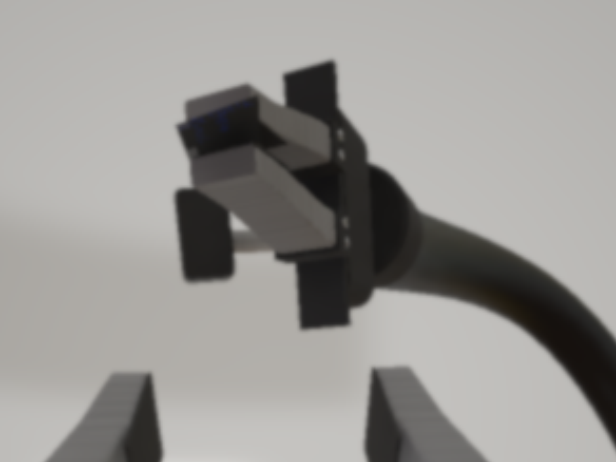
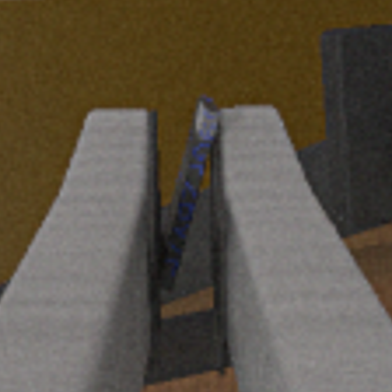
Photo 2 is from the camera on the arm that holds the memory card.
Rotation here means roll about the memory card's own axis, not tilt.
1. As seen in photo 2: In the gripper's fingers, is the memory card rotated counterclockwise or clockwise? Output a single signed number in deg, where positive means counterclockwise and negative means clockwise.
-16.1
